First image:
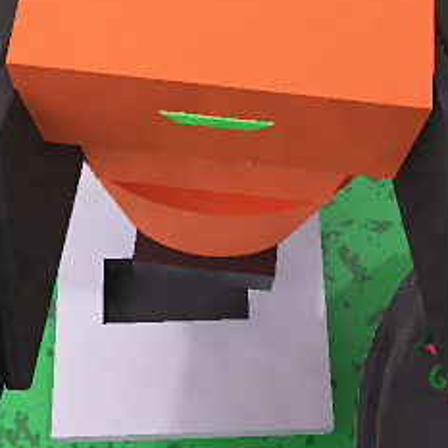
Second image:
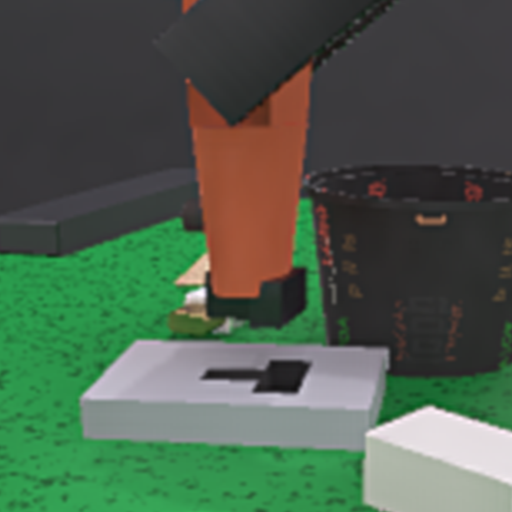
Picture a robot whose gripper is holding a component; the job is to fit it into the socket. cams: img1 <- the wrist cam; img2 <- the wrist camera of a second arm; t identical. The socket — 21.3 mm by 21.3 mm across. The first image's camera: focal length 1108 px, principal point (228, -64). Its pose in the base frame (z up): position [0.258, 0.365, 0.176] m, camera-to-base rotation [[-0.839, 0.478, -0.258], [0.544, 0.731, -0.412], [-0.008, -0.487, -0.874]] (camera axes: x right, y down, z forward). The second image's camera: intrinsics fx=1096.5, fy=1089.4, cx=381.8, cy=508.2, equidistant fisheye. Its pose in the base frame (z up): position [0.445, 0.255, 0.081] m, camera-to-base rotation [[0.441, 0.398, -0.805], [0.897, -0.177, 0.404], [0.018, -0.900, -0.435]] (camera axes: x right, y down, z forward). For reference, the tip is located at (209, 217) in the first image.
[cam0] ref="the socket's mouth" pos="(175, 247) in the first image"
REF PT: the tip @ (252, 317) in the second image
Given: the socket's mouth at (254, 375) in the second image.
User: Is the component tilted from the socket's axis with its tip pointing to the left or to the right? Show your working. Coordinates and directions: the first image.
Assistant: Tip at (209, 217)
50 mm back along its center line: (221, 85)
If it were straight, that would be at (198, 87)
The difference has a component of 23.6 px to the right
At about 9.78 px/mm, that's 23.6 / 9.78 = 2.4 mm
Its top leans asin(2.4 / 50) = 3° that way, so its tip points to the left
Answer: Left
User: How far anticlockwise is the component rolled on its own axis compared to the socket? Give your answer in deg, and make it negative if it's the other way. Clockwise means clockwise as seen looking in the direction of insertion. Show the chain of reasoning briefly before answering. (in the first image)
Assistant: Across its tip, its midline runs from (147, 210) to (271, 224)
Matched to the socket, that would run from (146, 218) to (272, 216)
So it's rolled about 7° clockwise
Answer: -7
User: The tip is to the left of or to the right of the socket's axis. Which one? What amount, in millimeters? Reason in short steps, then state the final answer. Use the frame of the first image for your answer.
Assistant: Tip at (209, 217), socket at (175, 247)
Gap along the axis ≈ 10.8 mm
Pushed straight in, it lands at (211, 236)
Its miss has a component of 35.8 px to the right
Scale that way ≈ 6.67 px/mm
Offset = 35.8 / 6.67 = 5.4 mm
Answer: 5.4 mm right
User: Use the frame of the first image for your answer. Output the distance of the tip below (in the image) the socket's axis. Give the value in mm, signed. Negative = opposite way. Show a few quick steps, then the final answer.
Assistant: Tip at (209, 217), socket at (175, 247)
Gap along the axis ≈ 10.8 mm
Pushed straight in, it lands at (211, 236)
Its miss has a component of 10.1 px toward the top of the picture
Scale that way ≈ 6.75 px/mm
Offset = 10.1 / 6.75 = 1.5 mm
Answer: -1.5
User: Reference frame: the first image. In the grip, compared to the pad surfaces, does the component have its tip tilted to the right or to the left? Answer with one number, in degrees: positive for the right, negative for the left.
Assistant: -4
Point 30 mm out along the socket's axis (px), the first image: (163, 189)
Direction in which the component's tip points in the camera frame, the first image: [-0.04, 0.49, 0.87]
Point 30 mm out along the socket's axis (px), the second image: (251, 232)
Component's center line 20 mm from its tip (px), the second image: (251, 222)
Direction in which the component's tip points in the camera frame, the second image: [-0.02, 0.92, 0.39]
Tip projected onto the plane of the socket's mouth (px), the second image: (253, 366)
